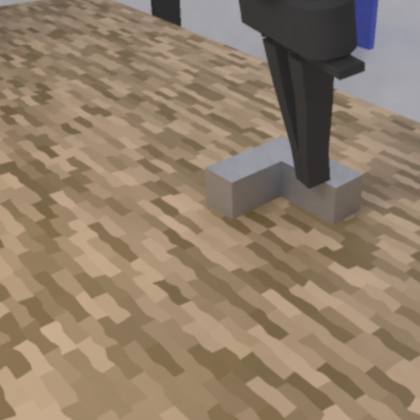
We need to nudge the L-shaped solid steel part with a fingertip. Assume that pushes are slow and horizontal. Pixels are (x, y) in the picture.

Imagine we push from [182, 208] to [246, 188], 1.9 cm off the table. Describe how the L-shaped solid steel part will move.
It slides along with almost no turn.
